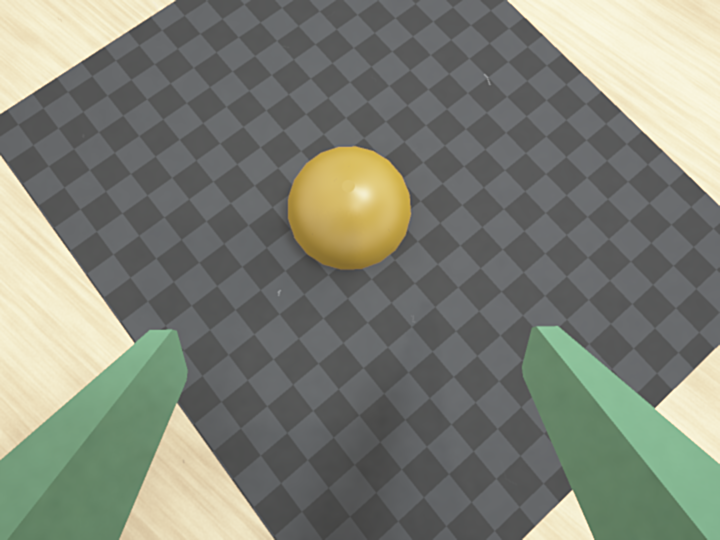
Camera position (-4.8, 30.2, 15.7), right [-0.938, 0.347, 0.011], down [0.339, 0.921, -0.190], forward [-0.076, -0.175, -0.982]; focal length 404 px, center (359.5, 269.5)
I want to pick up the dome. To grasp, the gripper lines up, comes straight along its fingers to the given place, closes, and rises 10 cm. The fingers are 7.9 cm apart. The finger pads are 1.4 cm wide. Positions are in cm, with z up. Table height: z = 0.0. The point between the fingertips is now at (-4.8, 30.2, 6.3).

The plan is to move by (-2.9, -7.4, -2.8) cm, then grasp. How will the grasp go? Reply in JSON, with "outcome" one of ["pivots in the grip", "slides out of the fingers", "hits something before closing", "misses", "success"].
{"outcome": "misses"}
